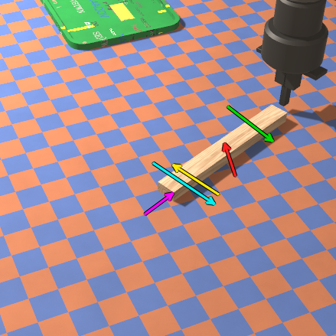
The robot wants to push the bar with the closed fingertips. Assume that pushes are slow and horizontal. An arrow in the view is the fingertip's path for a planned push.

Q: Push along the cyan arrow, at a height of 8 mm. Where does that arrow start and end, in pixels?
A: From (153, 163) to (213, 203)

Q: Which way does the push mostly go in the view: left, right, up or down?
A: right

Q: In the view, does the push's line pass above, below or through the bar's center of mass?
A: Below it

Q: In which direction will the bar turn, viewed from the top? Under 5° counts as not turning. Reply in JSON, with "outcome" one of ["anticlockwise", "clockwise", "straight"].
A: {"outcome": "anticlockwise"}
